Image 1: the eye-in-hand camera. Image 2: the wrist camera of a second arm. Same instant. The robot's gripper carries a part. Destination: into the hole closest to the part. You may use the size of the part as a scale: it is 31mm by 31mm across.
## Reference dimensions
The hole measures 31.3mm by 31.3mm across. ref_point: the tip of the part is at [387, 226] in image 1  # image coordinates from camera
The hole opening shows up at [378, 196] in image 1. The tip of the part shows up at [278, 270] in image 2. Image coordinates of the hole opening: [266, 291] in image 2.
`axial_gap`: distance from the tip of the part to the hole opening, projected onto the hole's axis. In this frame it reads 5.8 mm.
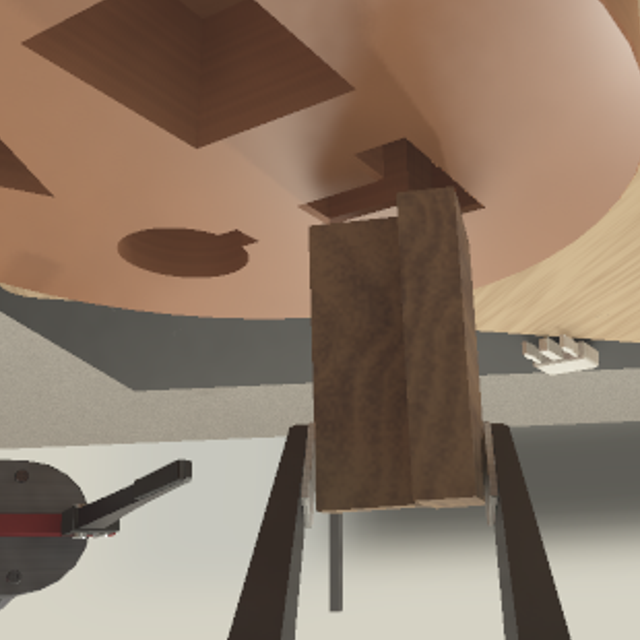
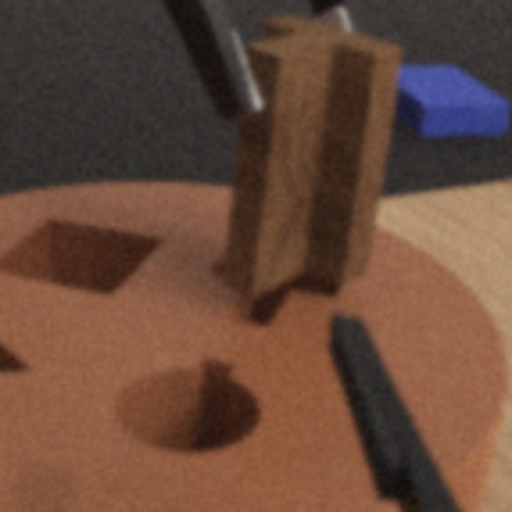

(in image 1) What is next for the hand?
Swing the part's tail end 3 degrees nearer to the camera, pivoting on its tip. Twist it 21 degrees anticlockwise, as seen from its tail end. Move the part 2 mm to the left and 2 mm nearer to the camera. Then push it straight in.
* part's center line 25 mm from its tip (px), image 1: [393, 343]
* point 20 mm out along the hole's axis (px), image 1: [379, 287]
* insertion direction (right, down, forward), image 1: [-0.04, -0.96, 0.27]
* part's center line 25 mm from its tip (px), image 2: [290, 174]
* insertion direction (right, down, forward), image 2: [0.00, 0.91, 0.41]
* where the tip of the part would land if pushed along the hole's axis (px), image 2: [276, 291]
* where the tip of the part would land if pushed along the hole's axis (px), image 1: [387, 200]

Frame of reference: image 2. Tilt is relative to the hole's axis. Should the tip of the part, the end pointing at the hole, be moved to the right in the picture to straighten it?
Yes

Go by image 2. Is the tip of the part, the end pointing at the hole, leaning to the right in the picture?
No
